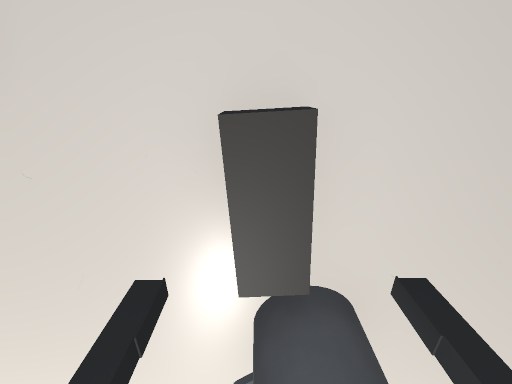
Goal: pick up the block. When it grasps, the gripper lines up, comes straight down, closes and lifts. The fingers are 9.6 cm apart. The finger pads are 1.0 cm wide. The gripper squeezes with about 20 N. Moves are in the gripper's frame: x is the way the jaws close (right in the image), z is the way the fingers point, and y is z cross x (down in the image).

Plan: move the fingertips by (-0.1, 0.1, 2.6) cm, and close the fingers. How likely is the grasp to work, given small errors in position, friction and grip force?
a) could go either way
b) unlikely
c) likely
b
